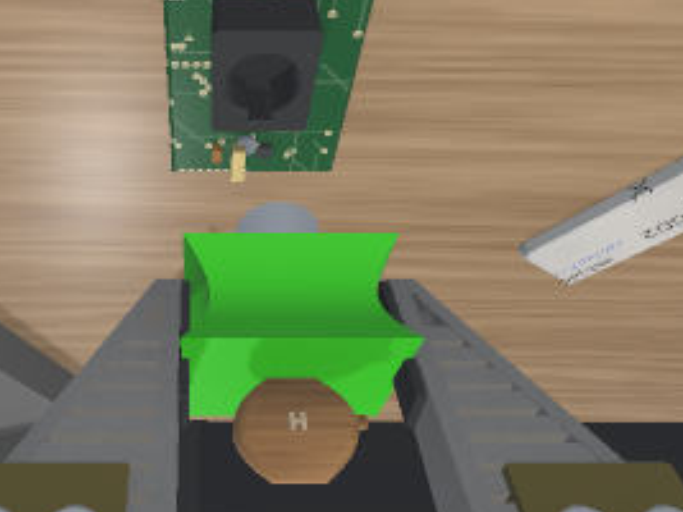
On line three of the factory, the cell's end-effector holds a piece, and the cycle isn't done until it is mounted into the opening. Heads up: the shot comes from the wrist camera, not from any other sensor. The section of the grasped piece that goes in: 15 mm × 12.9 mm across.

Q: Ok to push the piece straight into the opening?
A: Yes. It's lined up and straight, so push it straight in.

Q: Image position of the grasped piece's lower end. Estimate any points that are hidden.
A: (276, 227)

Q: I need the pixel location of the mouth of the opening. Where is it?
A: (263, 85)

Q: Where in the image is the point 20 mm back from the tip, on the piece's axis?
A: (286, 341)

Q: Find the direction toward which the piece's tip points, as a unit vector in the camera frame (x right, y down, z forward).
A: [0.00, -0.81, 0.59]

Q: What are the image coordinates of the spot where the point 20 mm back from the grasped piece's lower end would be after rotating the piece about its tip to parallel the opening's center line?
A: (286, 341)

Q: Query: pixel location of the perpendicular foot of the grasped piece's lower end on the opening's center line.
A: (276, 227)

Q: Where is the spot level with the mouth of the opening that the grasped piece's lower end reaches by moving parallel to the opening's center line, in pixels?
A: (263, 85)
